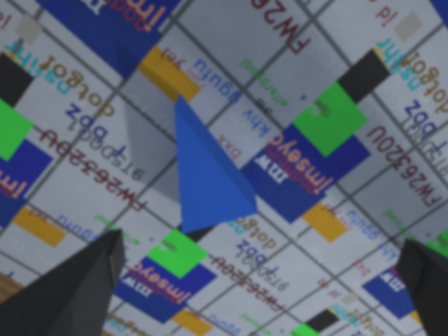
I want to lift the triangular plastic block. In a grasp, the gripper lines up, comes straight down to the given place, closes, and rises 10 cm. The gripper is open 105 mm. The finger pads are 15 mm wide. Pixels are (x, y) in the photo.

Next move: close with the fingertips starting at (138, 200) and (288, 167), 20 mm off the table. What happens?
It's held firmly, and lifts cleanly.
